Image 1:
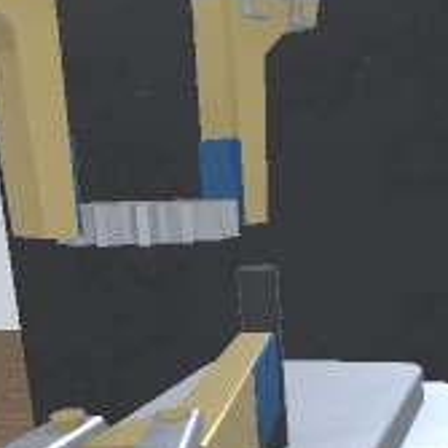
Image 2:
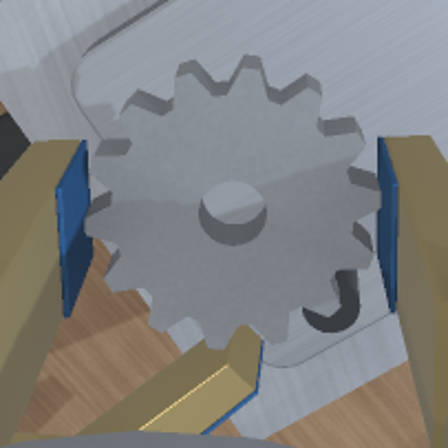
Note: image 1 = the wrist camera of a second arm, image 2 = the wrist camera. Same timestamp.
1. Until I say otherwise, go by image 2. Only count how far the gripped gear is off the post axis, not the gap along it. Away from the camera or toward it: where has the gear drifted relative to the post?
Toward it
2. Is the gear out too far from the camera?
No
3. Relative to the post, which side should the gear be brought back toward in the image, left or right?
Right
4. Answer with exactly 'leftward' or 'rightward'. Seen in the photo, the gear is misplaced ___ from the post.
leftward
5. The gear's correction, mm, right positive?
15 mm
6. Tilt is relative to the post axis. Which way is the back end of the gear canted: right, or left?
It's canted right.
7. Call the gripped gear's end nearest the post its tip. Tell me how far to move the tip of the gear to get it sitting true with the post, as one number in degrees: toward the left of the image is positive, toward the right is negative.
-2°
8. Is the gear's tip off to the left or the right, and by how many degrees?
The left, 2°
